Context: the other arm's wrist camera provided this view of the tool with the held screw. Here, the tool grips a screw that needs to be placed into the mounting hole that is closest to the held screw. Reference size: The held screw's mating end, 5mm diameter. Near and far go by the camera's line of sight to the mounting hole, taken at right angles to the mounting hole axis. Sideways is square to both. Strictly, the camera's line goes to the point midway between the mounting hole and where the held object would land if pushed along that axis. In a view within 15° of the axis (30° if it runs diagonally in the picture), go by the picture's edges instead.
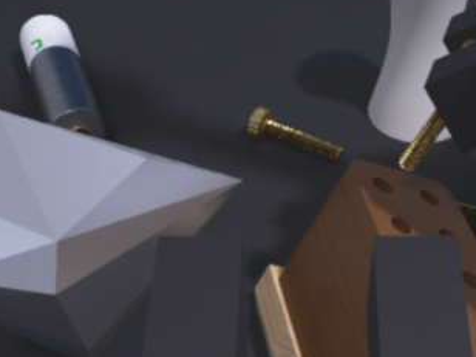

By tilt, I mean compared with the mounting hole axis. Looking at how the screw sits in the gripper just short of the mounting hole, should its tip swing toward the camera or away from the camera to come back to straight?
Its tip should swing 7° toward the camera.
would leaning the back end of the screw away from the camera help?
yes
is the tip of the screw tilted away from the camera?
yes
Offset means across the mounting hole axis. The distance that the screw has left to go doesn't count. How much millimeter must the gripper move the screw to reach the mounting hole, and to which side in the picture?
2.1 mm to the left
